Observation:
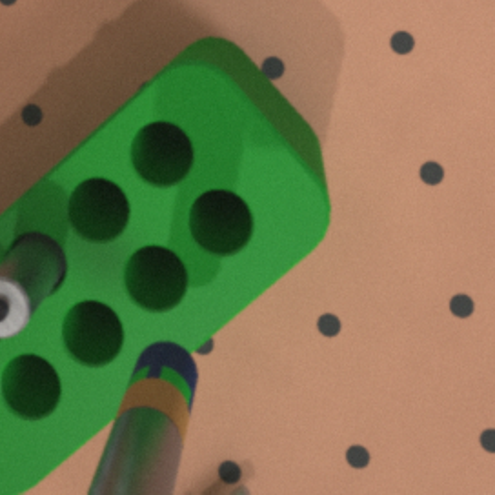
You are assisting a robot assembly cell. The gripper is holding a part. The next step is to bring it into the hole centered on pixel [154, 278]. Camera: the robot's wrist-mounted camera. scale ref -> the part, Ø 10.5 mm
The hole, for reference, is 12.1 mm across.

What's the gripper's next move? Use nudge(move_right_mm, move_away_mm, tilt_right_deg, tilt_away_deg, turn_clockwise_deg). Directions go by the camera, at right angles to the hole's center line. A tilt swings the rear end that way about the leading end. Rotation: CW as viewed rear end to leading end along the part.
nudge(-7.4, -5.3, 0, 0, 0)
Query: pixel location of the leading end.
(166, 371)
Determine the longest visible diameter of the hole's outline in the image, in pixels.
66
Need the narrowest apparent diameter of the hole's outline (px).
61
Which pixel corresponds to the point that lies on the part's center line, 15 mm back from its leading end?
(146, 441)
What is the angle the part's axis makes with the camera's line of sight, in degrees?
35
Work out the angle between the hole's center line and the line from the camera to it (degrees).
30
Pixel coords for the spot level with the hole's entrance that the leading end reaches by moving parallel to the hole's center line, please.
(182, 320)
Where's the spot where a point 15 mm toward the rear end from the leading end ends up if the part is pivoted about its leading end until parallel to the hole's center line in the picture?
(146, 441)
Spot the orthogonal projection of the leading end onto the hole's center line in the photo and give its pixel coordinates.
(135, 323)
